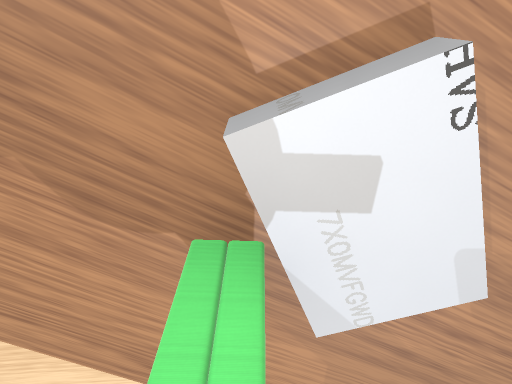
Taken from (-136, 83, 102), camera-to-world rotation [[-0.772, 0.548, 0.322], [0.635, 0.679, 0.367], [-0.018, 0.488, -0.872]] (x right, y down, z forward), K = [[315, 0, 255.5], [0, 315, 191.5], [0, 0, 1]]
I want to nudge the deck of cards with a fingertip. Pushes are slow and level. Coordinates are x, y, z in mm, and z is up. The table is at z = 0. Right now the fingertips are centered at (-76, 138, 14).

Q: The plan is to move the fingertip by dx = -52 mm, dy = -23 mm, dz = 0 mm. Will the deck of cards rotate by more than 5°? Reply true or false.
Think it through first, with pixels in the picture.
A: The push goes from (228, 264) to (310, 132).
In the picture, it goes mostly up.
The center of mass is at (365, 213). Projected to the push's height, it's at (369, 220).
The push's line passes left of the center of mass.
Pushing up, left of the center of mass, turns it clockwise.
Answer: true
